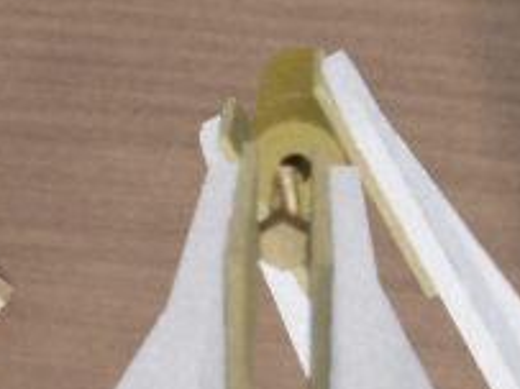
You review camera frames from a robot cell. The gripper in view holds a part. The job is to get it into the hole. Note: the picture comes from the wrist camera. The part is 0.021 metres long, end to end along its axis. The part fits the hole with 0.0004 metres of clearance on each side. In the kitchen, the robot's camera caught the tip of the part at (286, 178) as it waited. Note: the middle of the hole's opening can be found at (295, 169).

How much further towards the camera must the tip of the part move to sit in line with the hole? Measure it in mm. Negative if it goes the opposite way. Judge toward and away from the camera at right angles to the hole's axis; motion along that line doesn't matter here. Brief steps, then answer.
Tip at (286, 178), hole at (295, 169)
Gap along the axis ≈ 10.4 mm
Pushed straight in, it lands at (287, 154)
Its miss has a component of 14.0 px closer to the camera
Scale that way ≈ 6.75 px/mm
Offset = 14.0 / 6.75 = 2.1 mm
=> -2.1

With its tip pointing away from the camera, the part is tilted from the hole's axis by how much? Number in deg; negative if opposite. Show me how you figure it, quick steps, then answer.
If it were straight, the part would be seen about 19° from end-on
It's seen about 22° from end-on
Its back end leans 22 - 19 = 3° farther from the camera, so its tip points closer to the camera
=> -3
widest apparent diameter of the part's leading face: 30 px
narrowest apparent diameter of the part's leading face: 28 px
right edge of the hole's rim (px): (312, 170)
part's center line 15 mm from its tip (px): (284, 224)
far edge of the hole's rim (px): (294, 185)
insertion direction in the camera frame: [0.01, -0.37, 0.93]
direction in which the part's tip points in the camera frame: [0.01, -0.42, 0.91]
